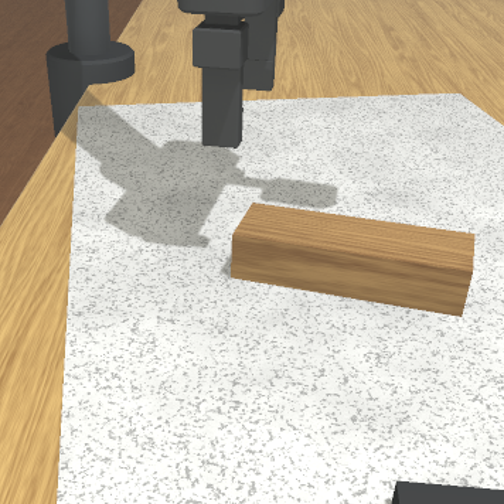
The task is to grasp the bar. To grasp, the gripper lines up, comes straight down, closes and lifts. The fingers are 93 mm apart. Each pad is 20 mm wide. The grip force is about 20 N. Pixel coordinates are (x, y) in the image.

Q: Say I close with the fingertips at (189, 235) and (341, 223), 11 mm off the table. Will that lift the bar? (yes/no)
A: no
